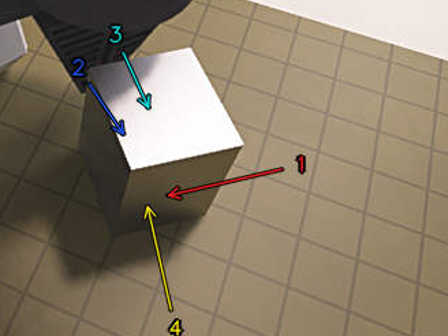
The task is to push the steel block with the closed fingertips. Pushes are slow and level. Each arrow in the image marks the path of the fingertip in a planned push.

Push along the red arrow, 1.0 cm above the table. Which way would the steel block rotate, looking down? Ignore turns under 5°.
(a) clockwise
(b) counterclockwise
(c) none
a

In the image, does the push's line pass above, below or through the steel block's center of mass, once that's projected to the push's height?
Below it

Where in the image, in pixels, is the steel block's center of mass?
(150, 145)

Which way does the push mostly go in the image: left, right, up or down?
left

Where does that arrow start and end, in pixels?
From (281, 169) to (168, 195)
